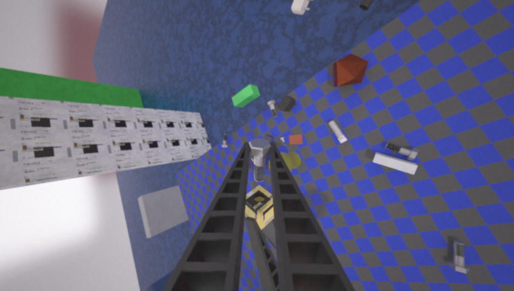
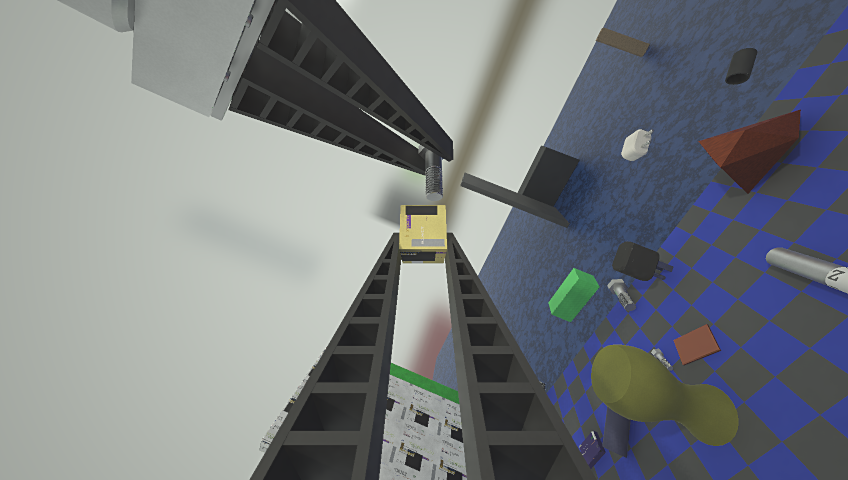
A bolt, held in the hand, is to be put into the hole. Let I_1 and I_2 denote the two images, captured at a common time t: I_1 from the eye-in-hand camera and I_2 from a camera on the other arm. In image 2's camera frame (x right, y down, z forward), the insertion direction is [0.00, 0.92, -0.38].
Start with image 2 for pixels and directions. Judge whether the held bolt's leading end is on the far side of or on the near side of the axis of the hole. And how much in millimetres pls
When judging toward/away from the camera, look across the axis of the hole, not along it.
7.2 mm to the far side
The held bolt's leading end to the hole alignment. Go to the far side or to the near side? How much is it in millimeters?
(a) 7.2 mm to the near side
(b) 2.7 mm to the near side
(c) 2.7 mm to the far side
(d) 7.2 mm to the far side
a
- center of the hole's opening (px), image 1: (259, 197)
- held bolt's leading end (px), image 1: (259, 178)
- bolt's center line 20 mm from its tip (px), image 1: (259, 163)
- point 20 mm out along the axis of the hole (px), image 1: (259, 183)
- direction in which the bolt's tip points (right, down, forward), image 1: [0.01, 0.86, 0.50]
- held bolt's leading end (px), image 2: (434, 197)
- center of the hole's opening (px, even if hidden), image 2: (424, 215)
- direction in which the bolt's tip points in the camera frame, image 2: [0.00, 0.92, -0.38]
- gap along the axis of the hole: 17.2 mm
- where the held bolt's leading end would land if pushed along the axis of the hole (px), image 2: (434, 220)
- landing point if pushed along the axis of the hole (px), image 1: (259, 189)
